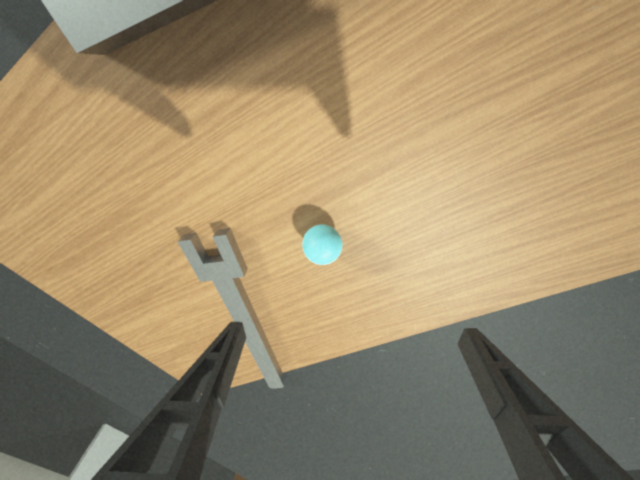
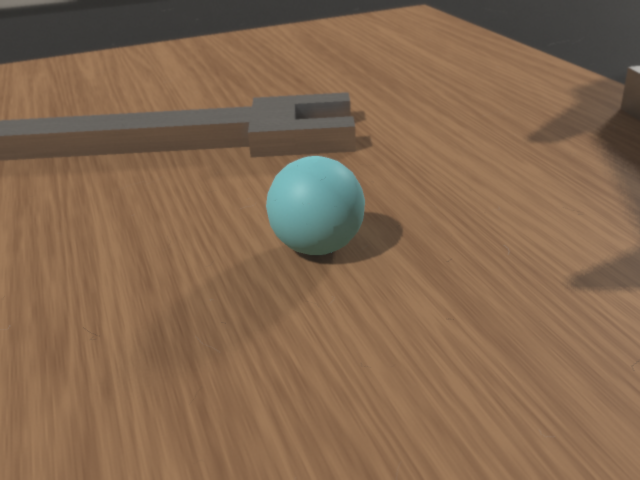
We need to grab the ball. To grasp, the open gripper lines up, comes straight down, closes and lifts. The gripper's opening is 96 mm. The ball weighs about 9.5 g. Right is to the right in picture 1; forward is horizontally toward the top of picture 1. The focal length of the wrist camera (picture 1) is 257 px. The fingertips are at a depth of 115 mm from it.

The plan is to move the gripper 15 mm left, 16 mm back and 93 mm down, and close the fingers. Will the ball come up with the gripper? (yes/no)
yes

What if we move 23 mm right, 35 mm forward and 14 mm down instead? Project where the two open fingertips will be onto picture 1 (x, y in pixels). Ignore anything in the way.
[295, 250] and [530, 254]

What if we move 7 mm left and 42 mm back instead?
[243, 379] and [422, 385]
